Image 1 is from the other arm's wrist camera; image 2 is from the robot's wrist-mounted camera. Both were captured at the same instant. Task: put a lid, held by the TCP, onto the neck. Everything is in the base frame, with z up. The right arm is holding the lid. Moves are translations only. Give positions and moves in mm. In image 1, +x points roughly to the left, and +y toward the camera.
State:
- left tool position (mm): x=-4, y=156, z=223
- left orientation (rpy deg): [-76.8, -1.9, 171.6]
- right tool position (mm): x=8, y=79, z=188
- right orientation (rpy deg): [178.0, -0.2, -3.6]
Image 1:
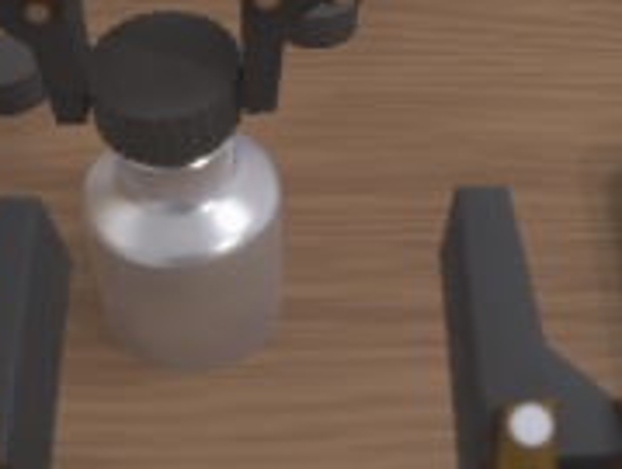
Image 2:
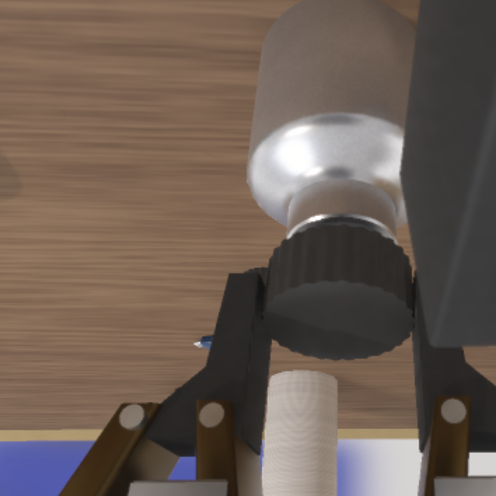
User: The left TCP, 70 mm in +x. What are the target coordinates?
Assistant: x=66, y=156, z=223
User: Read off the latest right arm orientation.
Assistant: [178.0, -0.2, -3.6]
